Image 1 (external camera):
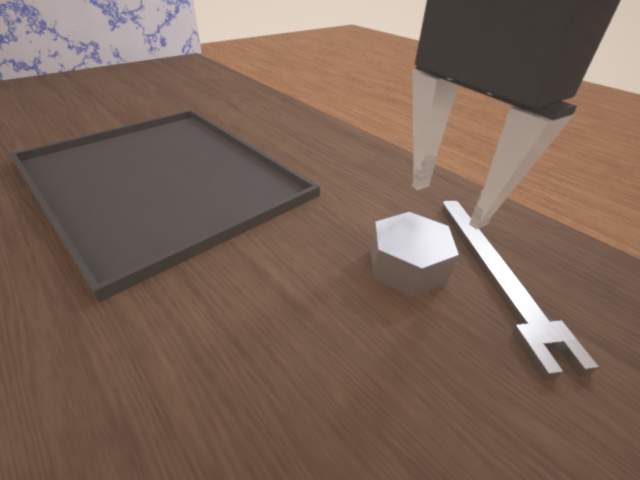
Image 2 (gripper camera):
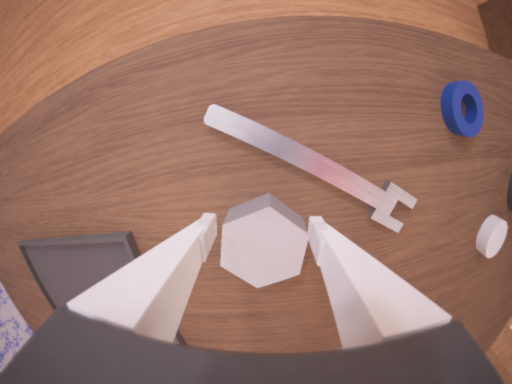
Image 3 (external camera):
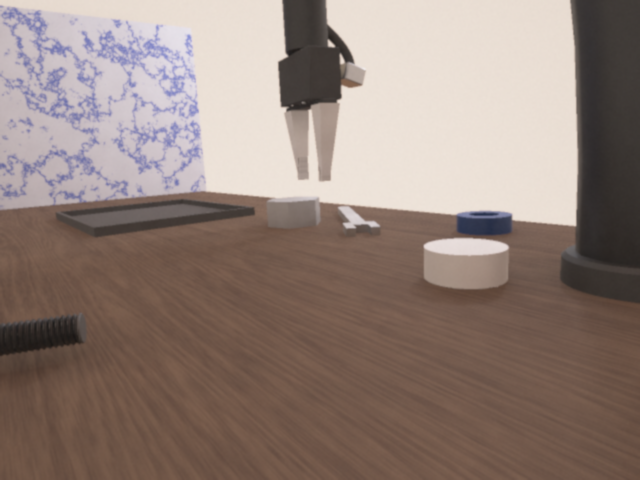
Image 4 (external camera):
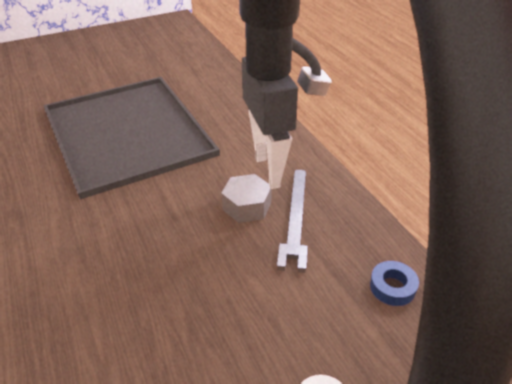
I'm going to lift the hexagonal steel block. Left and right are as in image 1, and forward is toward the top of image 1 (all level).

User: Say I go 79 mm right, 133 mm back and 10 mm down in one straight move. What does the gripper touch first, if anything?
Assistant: Nothing
